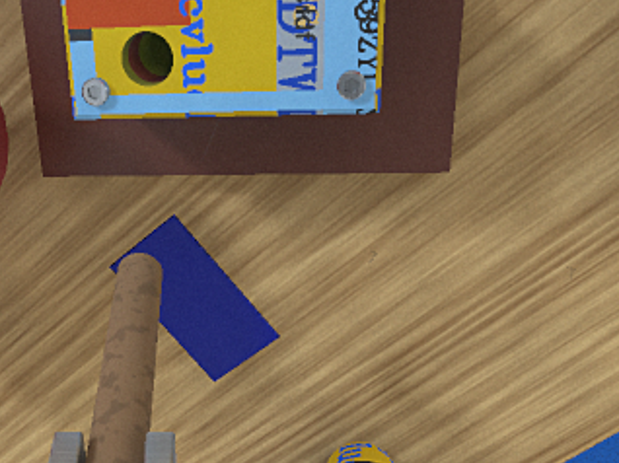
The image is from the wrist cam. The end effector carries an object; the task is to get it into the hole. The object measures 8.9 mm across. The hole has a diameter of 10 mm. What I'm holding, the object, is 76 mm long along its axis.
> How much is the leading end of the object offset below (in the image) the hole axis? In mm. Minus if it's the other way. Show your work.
Tip at (140, 272), hole at (147, 59)
Gap along the axis ≈ 9.6 mm
Pushed straight in, it lands at (149, 255)
Its miss has a component of 196.1 px toward the bottom of the picture
Scale that way ≈ 4.97 px/mm
Offset = 196.1 / 4.97 = 39.5 mm
Answer: 39.5
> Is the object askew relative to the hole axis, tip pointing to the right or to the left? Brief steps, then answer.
Tip at (140, 272)
30 mm back along its center line: (128, 370)
If it were straight, that would be at (101, 338)
The difference has a component of 23.2 px to the right
At about 5.97 px/mm, that's 23.2 / 5.97 = 3.9 mm
Its back end leans asin(3.9 / 30) = 7° that way, so its tip points to the left
Answer: left
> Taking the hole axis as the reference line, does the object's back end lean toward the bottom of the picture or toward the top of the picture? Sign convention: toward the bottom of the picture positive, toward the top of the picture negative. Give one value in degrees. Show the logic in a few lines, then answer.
Tip at (140, 272)
30 mm back along its center line: (128, 370)
If it were straight, that would be at (101, 338)
The difference has a component of 32.7 px toward the bottom of the picture
At about 5.43 px/mm, that's 32.7 / 5.43 = 6.0 mm
Its back end leans asin(6.0 / 30) = 12° that way, so its tip points toward the top of the picture
Answer: 12
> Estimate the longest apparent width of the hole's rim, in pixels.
56
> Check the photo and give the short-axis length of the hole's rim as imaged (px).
51
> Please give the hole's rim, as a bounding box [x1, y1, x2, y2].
[121, 31, 173, 86]
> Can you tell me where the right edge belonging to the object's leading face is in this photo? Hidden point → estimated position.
(162, 271)
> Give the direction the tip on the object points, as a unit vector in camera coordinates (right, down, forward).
[0.00, -0.57, 0.82]
